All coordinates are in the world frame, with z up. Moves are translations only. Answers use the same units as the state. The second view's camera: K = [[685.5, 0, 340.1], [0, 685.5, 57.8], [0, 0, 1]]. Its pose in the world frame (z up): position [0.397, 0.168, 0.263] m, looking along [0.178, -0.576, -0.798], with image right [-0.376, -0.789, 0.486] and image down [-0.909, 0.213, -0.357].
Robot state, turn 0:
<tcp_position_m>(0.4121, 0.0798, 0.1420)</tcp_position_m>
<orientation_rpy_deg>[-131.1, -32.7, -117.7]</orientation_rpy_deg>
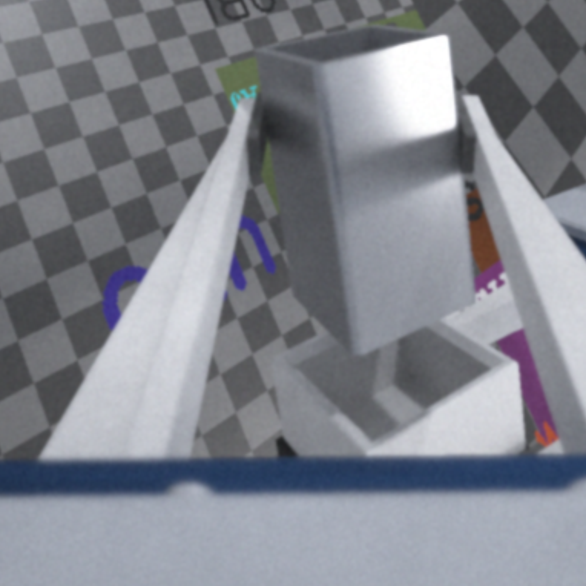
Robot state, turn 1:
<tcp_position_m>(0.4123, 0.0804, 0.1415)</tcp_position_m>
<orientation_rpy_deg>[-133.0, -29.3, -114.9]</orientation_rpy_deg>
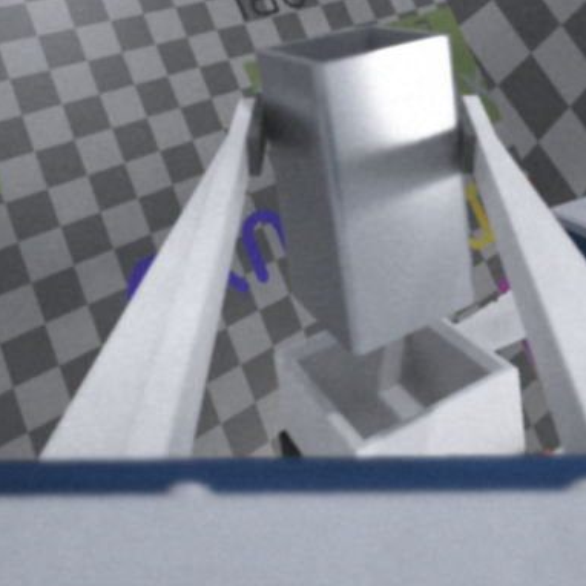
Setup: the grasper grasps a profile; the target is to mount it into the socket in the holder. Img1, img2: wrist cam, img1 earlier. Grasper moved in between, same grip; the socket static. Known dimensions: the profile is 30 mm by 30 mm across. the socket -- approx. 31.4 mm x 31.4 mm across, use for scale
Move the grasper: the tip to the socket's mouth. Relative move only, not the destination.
(-0.0135, 0.0001, -0.0065)
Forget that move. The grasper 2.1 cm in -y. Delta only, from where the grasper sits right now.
(0.0000, -0.0210, 0.0000)
